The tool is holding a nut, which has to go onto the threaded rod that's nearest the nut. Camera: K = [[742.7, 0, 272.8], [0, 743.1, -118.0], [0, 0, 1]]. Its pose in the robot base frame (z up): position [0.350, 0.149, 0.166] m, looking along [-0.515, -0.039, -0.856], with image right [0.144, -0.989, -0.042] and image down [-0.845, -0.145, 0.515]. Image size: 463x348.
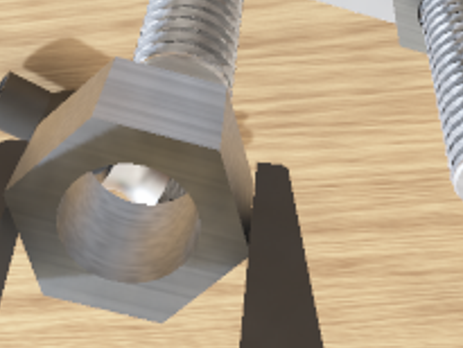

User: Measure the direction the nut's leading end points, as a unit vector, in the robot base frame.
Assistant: [-0.26, 0.00, -0.97]
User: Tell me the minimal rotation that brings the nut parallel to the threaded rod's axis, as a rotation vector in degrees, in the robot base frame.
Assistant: [0, -15, 0]
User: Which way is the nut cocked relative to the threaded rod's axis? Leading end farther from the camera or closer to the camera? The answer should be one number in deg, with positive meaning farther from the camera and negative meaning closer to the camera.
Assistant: 15
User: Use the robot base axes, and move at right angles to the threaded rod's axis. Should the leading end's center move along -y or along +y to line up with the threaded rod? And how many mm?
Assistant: 3.3 mm -y
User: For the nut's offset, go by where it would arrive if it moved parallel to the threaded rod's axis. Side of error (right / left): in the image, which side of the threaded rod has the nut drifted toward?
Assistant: Left
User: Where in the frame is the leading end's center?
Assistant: (147, 151)
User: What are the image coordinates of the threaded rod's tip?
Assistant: (178, 95)
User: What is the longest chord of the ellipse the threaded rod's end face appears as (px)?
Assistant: 100
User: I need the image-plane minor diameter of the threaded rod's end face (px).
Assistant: 70
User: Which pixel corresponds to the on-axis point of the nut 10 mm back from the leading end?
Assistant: (136, 192)
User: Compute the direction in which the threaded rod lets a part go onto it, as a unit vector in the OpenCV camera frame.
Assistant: [0.04, -0.52, 0.86]
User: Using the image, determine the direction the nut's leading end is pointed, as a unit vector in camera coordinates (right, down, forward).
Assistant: [0.00, -0.28, 0.96]
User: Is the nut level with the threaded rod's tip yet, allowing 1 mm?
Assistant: no
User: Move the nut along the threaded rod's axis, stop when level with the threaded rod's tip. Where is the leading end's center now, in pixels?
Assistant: (160, 94)
